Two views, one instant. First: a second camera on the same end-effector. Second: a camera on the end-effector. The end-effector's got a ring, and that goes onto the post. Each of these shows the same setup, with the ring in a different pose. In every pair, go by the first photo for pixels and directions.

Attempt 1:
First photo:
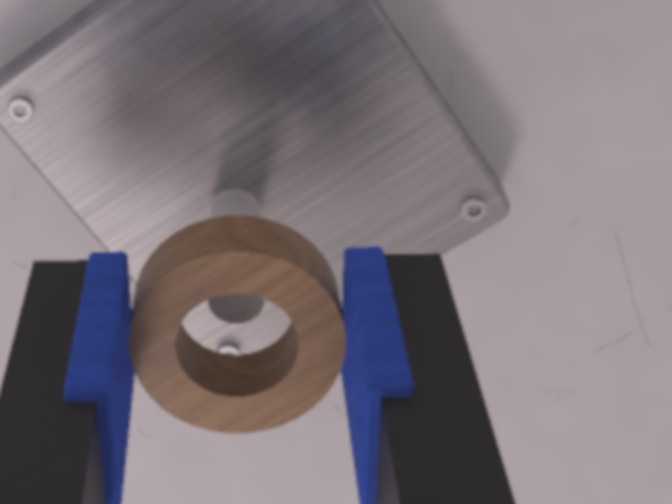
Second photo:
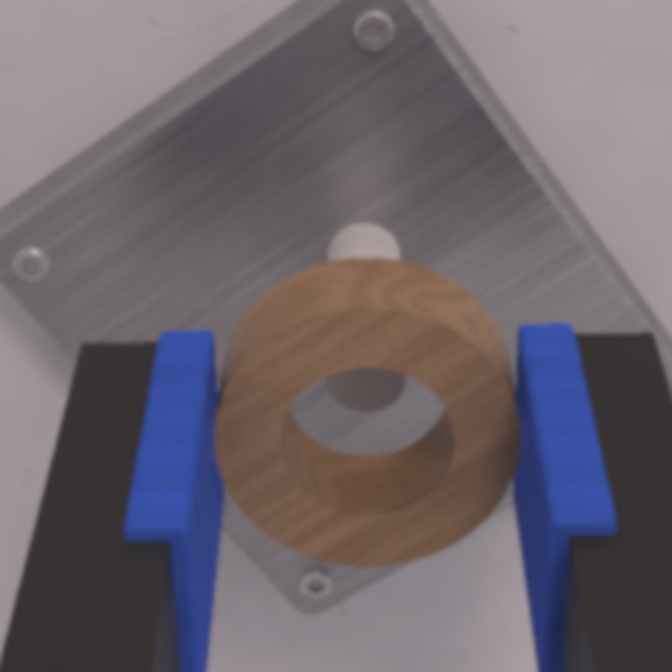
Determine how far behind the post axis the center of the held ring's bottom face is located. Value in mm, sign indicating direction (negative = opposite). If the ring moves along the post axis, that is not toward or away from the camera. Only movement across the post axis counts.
0.0
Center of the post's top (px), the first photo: [236, 299]

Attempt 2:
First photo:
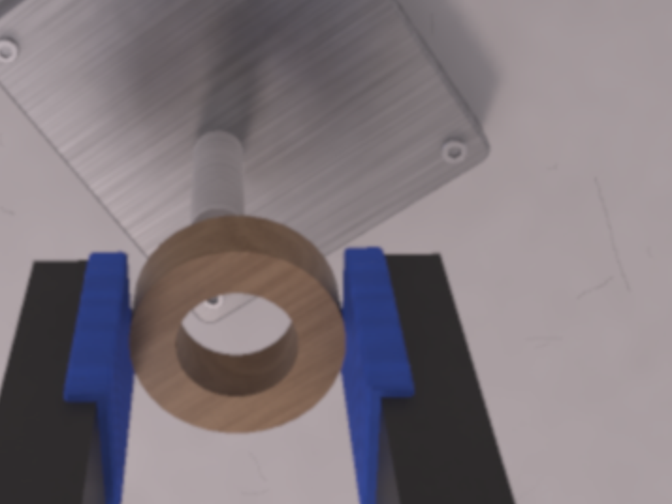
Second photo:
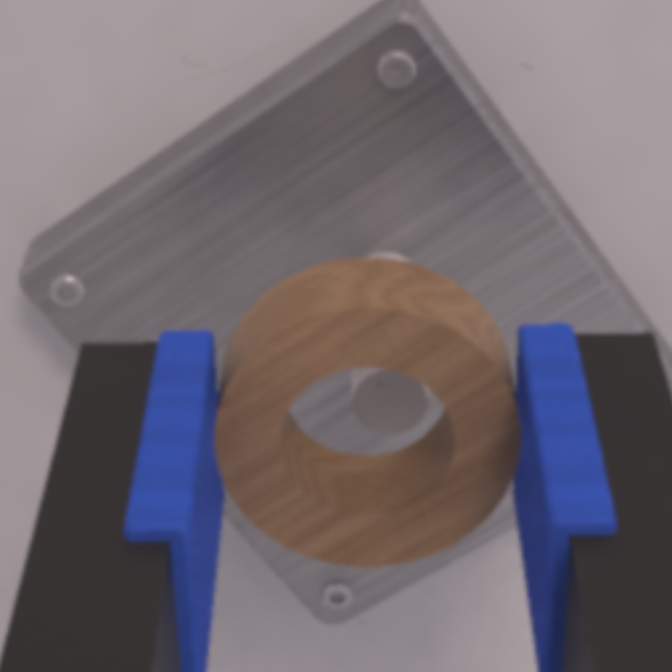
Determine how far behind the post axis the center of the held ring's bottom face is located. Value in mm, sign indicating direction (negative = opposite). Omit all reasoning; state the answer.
7.5
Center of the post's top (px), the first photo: [217, 233]

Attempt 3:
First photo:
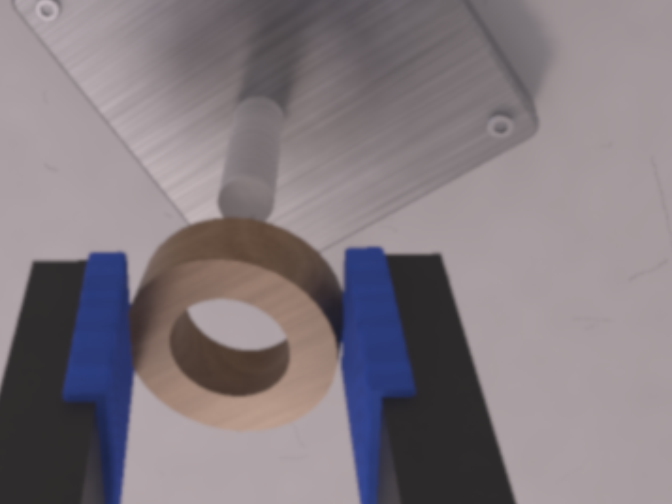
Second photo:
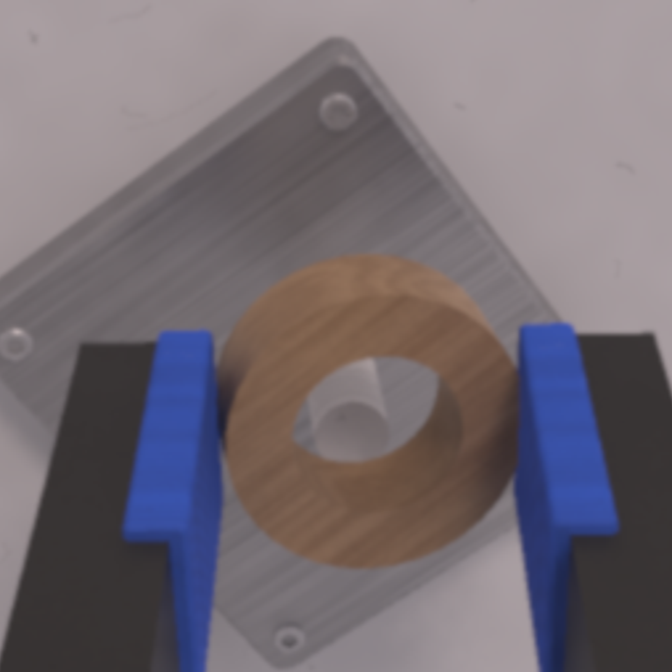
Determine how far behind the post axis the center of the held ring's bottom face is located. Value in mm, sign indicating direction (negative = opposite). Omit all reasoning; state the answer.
11.4
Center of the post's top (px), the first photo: [245, 202]

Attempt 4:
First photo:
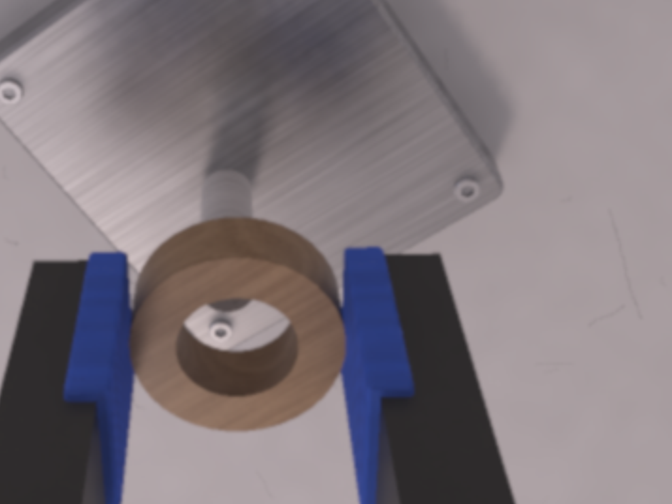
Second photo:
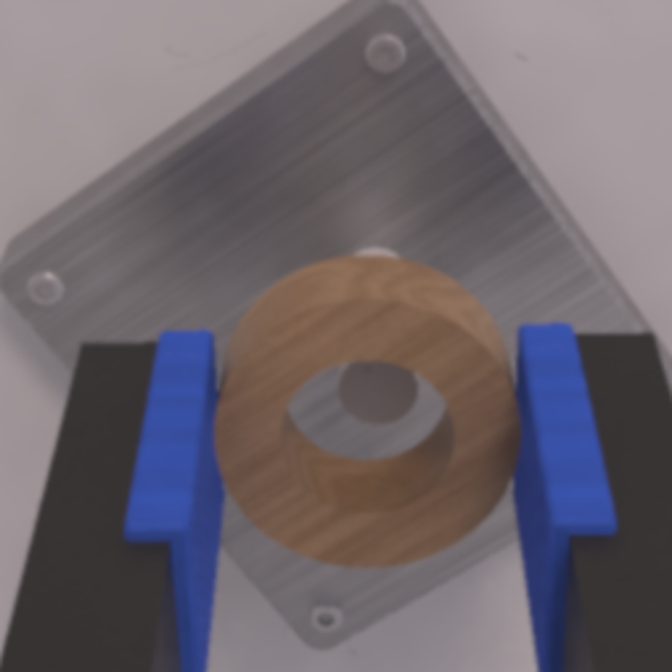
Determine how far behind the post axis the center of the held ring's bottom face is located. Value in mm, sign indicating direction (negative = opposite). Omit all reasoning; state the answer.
1.3
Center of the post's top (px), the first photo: [227, 288]

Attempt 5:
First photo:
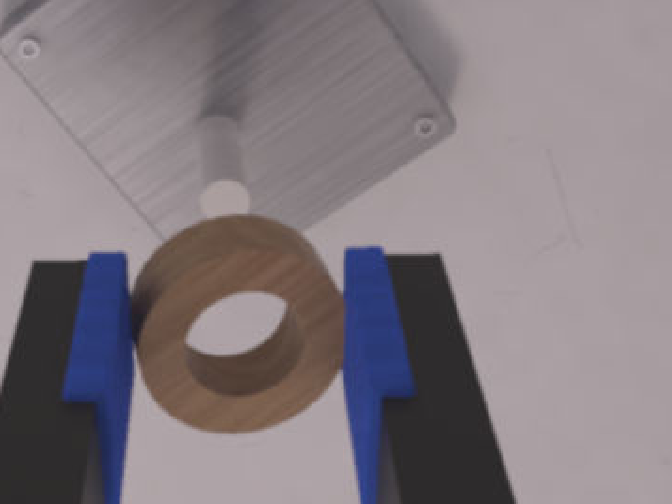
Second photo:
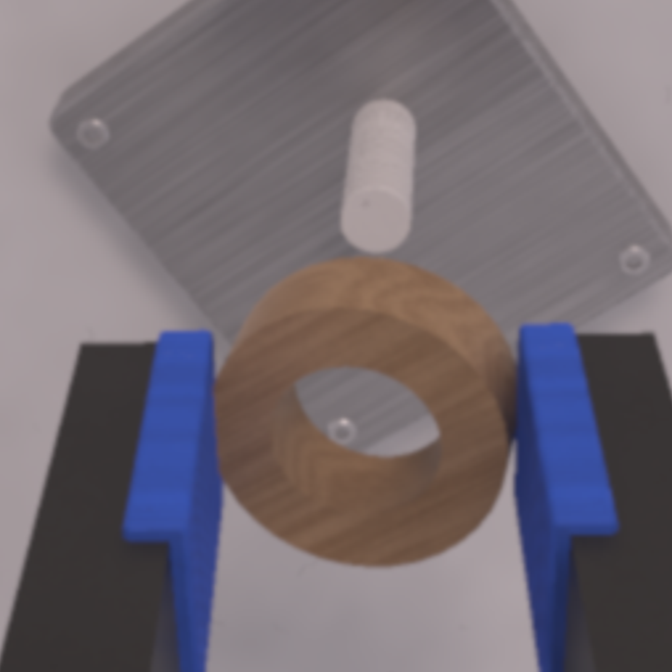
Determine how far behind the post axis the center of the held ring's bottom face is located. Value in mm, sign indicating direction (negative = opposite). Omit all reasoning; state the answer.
-1.5
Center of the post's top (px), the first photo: [225, 202]

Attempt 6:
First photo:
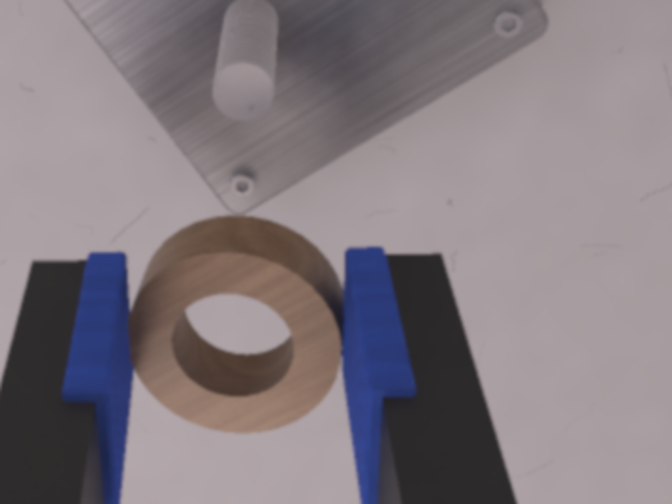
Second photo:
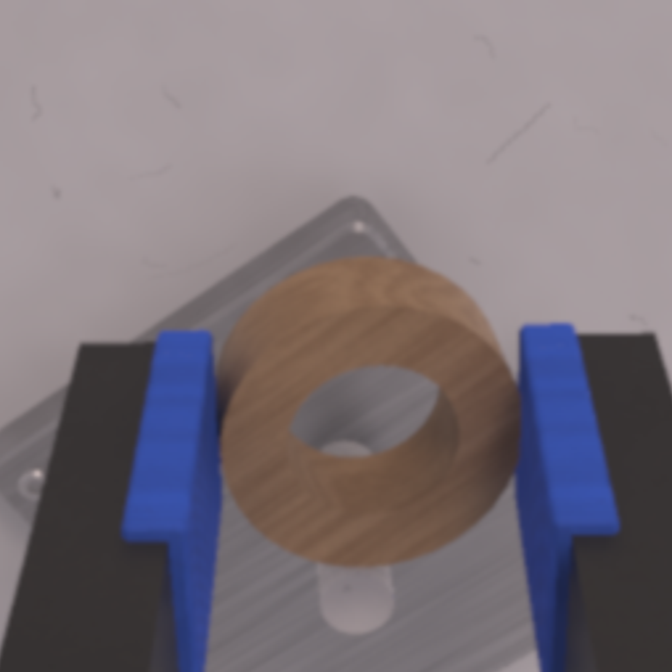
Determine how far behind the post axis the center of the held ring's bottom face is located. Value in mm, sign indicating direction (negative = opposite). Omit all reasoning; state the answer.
32.2
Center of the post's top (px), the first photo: [243, 92]
